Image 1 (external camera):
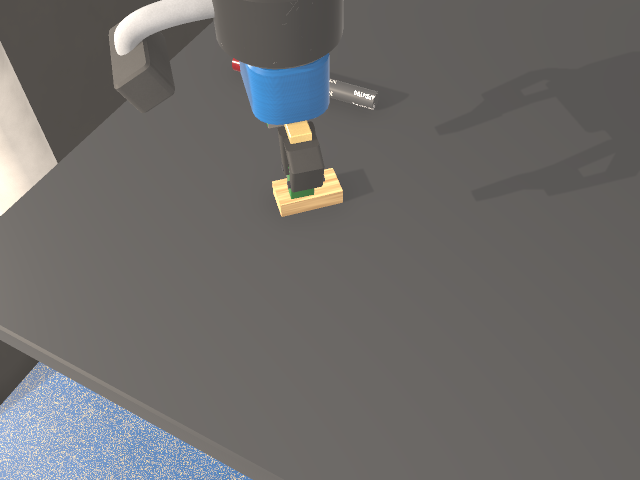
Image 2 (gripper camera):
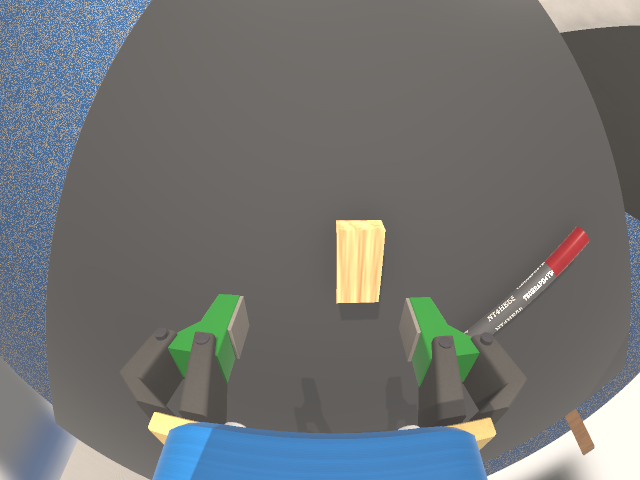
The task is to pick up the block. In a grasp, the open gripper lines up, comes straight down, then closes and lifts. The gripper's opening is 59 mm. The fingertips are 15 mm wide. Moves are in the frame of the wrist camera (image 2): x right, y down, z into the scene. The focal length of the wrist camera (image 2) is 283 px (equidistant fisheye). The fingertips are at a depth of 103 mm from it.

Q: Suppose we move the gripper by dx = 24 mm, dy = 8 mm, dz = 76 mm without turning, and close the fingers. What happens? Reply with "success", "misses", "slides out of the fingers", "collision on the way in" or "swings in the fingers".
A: success

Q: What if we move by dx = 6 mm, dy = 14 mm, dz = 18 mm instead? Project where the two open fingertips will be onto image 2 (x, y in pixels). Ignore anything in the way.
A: (271, 332) and (402, 333)

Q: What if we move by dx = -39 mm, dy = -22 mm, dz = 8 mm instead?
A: (166, 252) and (300, 255)

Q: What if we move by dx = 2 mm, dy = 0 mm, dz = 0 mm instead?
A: (252, 311) and (407, 313)

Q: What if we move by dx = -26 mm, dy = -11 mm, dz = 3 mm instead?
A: (189, 278) and (334, 283)
